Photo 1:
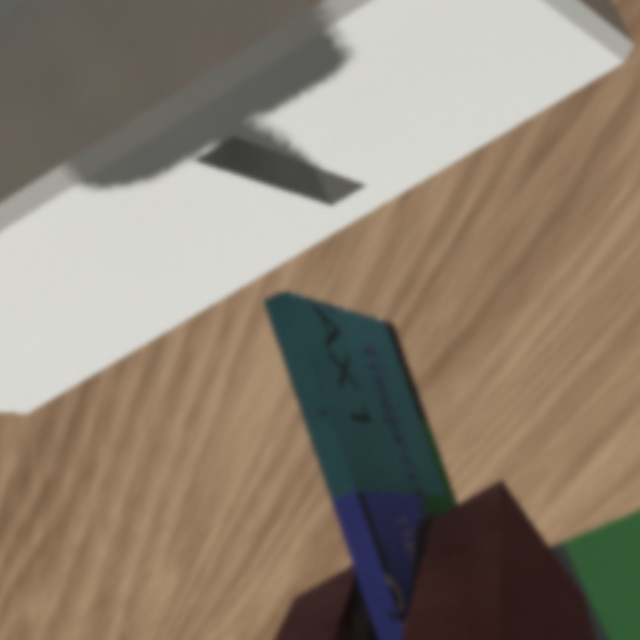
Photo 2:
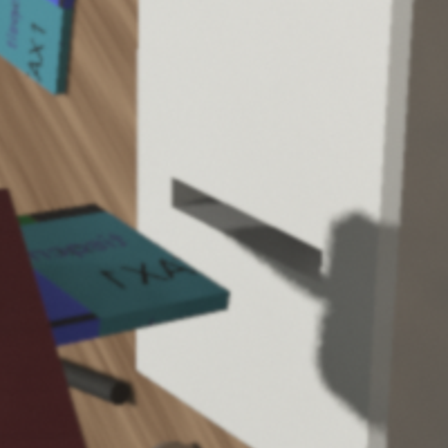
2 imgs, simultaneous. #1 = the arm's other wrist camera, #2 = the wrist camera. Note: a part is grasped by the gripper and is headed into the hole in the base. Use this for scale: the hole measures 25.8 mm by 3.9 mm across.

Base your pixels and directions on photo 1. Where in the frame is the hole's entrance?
(286,173)
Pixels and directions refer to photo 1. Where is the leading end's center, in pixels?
(332,311)
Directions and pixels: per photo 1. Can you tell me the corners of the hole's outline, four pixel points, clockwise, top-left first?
(192,160), (233,136), (367,185), (332,206)
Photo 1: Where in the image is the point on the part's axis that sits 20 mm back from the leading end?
(412,541)
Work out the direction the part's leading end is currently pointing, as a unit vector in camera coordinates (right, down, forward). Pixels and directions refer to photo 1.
[-0.34, -0.92, 0.20]
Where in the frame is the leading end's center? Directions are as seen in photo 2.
(159,253)
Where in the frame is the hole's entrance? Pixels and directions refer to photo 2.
(242,227)
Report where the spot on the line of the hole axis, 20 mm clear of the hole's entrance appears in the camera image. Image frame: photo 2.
(96,269)
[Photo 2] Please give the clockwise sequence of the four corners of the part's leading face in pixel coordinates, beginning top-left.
(96,202), (232,291), (229,309), (94,219)
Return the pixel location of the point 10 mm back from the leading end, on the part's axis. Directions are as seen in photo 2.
(82,267)
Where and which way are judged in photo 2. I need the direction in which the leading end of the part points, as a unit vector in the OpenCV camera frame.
[0.85, -0.08, 0.52]
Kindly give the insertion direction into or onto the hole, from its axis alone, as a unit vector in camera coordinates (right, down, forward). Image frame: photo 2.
[0.85, -0.17, 0.50]
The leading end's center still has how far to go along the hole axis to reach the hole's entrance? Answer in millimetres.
13.0 mm
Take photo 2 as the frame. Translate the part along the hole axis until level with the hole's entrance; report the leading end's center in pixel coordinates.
(252,226)
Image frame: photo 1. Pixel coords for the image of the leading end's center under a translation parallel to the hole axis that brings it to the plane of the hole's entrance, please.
(270,175)
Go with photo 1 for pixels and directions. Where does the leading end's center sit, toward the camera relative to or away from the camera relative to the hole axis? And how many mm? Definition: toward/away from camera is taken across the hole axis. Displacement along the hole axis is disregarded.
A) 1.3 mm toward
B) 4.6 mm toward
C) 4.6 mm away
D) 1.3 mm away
A
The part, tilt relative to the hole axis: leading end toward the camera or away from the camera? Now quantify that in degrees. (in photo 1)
Toward, 2 deg
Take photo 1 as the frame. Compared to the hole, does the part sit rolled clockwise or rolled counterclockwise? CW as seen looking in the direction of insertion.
Clockwise
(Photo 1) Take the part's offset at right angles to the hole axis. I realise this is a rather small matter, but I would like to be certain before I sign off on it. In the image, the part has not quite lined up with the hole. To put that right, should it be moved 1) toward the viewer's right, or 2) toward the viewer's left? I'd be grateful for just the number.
1
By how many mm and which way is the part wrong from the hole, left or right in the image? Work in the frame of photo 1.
1.3 mm left
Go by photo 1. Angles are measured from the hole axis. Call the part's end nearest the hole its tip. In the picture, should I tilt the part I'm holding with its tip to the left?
Yes
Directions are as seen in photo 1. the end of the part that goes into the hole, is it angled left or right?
right
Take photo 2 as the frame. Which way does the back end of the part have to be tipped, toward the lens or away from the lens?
Away from the lens
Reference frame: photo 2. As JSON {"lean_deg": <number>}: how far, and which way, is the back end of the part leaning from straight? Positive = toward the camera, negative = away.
{"lean_deg": 3}
